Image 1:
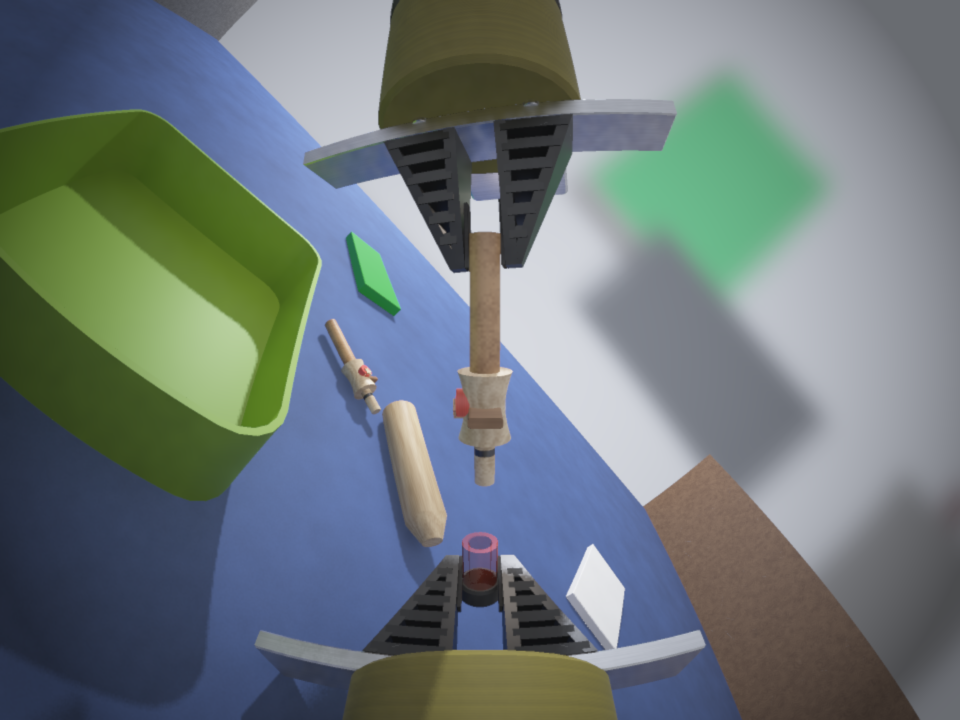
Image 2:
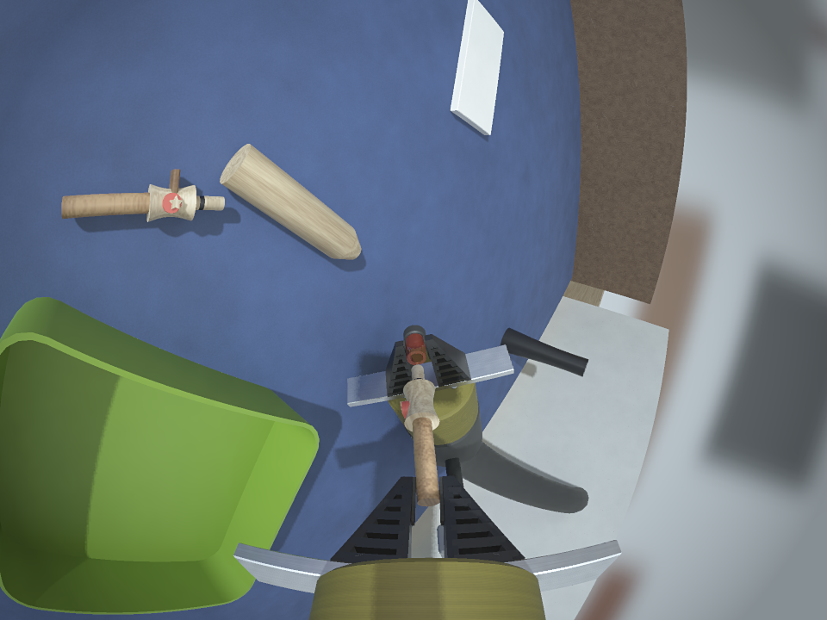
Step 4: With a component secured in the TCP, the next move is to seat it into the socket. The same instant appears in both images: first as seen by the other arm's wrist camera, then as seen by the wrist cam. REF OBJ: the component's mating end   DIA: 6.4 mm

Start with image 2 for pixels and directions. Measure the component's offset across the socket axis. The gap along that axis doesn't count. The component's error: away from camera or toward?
Toward the camera.
